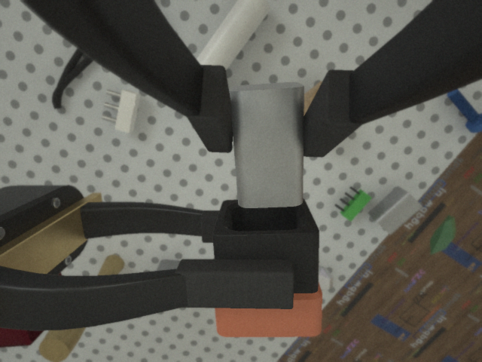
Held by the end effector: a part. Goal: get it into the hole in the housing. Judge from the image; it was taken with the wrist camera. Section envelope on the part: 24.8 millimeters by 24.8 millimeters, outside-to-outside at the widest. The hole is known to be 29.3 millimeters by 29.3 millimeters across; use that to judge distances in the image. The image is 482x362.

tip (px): (269, 193)
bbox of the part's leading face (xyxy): [237, 180, 304, 208]
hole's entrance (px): (264, 213)

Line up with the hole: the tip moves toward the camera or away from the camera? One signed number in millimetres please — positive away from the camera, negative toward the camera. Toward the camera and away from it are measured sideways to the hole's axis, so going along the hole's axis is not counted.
0.1
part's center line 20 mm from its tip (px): (267, 145)
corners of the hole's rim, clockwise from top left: (231, 202), (295, 200), (305, 227), (225, 229)
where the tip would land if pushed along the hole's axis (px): (269, 213)
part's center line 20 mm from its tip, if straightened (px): (267, 144)

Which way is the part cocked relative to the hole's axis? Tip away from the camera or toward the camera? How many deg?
6.2 degrees away

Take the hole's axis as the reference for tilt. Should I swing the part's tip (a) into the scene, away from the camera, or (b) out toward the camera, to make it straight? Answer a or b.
b

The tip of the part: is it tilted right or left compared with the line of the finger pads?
right
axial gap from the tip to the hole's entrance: 8.7 mm
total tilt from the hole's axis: 6.2 degrees
